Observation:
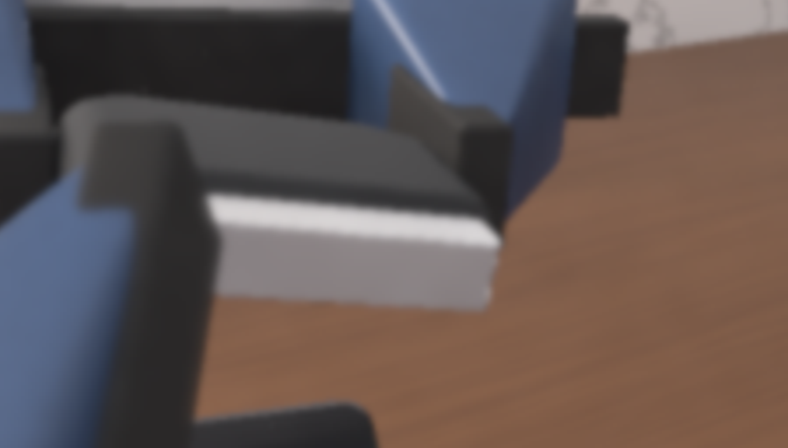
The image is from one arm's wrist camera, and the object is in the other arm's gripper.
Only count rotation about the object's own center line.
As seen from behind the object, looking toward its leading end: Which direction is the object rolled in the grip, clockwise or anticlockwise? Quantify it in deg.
anticlockwise, 8°

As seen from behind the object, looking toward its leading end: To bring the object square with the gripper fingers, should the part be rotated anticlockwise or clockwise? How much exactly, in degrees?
clockwise, 8°

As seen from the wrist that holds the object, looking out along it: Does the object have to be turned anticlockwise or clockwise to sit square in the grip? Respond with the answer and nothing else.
clockwise
